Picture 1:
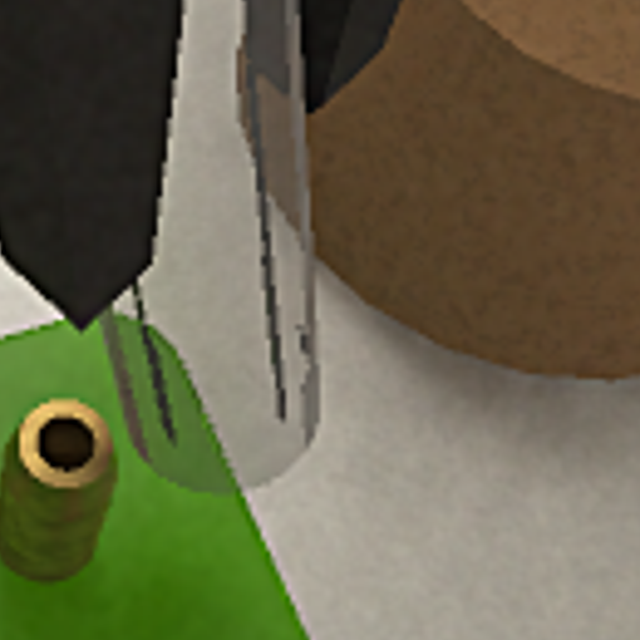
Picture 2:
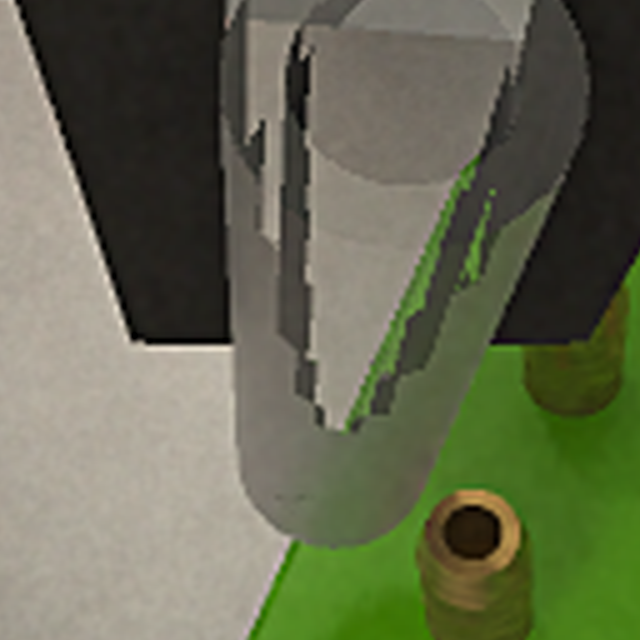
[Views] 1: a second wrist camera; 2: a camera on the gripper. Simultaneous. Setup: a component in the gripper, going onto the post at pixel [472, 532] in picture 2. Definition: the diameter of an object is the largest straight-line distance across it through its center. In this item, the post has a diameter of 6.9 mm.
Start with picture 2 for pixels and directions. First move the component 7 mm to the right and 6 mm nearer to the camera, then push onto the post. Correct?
No. Tilt the component's rear end 7 degrees to the left and 13 degrees further from the camera, pivoting on its bottom. Then make that move, and guide it straight on.
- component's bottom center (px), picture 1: (221, 404)
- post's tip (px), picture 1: (65, 443)
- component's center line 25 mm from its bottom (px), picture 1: (181, 140)
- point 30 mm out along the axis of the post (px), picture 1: (136, 142)
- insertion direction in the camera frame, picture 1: [-0.12, 0.59, 0.80]
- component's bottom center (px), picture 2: (333, 453)
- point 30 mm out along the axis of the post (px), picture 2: (449, 252)
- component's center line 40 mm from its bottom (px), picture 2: (382, 189)
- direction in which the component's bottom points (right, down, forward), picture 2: [0.00, 0.36, 0.93]
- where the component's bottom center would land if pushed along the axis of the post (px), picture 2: (335, 463)
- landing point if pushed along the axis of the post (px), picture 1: (217, 415)
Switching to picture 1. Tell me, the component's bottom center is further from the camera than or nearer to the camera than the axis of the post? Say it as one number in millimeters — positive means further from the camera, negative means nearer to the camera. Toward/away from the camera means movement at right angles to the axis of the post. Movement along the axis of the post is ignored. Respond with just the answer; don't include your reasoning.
5
